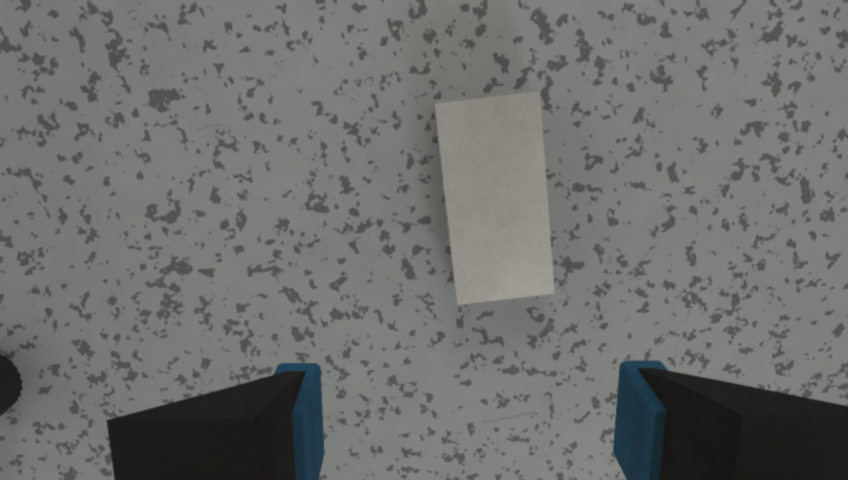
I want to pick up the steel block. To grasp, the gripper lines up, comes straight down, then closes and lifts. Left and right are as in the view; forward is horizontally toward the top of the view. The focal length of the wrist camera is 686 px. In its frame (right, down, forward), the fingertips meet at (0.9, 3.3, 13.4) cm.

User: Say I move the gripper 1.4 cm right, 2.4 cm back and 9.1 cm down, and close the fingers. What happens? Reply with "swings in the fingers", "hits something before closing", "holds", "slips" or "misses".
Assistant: misses

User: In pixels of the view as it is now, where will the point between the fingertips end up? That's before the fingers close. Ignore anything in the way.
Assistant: (488, 336)

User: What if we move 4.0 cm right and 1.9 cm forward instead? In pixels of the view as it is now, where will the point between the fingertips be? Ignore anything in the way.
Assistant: (681, 315)

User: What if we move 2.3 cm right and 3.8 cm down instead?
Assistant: (549, 331)

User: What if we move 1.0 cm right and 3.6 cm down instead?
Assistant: (500, 336)

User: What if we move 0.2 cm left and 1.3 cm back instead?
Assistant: (456, 470)

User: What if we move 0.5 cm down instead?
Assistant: (466, 396)

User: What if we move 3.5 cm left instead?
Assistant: (290, 410)
